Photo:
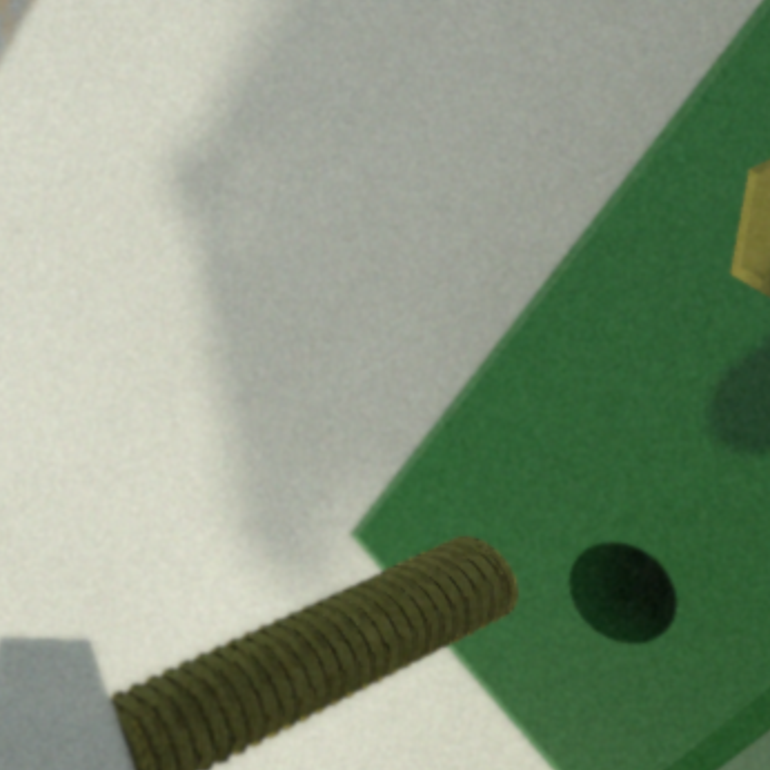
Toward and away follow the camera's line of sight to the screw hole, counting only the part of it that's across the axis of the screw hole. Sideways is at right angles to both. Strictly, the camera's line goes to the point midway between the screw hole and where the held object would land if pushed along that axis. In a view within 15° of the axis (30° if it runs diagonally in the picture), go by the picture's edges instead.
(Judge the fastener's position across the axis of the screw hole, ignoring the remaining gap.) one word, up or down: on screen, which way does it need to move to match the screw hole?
down
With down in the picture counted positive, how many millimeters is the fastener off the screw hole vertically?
-2.5 mm
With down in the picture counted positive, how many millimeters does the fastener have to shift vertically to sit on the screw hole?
2.5 mm
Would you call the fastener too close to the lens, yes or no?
No
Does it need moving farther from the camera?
No.
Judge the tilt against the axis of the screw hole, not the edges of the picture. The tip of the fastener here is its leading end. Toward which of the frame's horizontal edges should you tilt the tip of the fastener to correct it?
Toward the bottom edge
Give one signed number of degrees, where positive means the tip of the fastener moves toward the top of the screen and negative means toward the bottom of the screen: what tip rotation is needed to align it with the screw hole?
-12
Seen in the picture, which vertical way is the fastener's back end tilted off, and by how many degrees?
Down, 12°
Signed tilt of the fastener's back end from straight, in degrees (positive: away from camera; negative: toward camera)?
+10°
